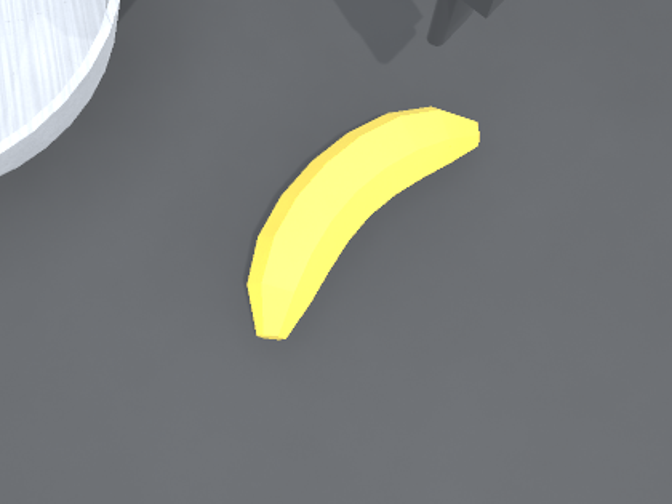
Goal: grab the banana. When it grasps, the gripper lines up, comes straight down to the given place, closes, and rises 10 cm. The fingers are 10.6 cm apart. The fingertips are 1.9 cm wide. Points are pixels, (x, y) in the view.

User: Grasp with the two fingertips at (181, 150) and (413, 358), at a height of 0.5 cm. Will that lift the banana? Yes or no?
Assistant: Yes
